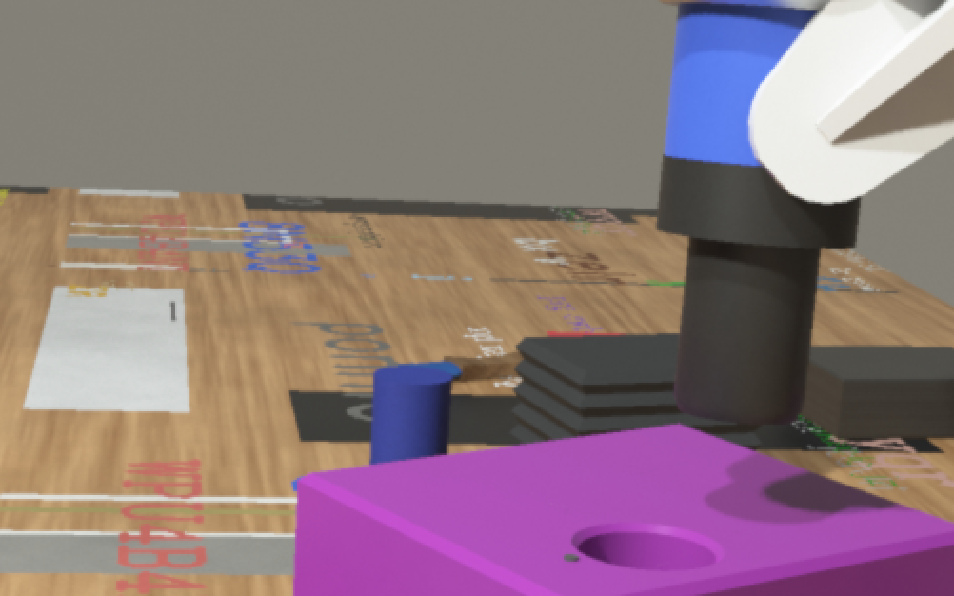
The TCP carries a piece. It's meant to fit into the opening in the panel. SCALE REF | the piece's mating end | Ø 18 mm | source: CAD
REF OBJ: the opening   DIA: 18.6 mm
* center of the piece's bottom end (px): (737, 414)
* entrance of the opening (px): (647, 545)
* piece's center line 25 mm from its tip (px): (755, 233)
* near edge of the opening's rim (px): (644, 567)
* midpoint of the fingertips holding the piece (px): (756, 170)
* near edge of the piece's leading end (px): (737, 423)
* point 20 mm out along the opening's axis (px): (659, 401)
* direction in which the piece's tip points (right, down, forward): [-0.08, 0.98, 0.16]
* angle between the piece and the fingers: 42°
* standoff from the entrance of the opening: 1.56 cm
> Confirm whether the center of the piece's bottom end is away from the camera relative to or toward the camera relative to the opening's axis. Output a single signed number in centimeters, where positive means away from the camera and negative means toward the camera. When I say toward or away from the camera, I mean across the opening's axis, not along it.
1.44
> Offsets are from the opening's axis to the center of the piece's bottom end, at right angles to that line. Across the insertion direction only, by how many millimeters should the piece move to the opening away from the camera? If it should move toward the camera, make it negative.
-14.4 mm
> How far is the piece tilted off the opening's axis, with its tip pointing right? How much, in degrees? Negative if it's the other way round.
-1
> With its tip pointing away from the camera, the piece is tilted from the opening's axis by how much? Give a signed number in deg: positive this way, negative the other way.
-5
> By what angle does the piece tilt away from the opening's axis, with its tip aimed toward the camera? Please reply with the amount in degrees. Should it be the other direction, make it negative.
5
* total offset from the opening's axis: 1.78 cm
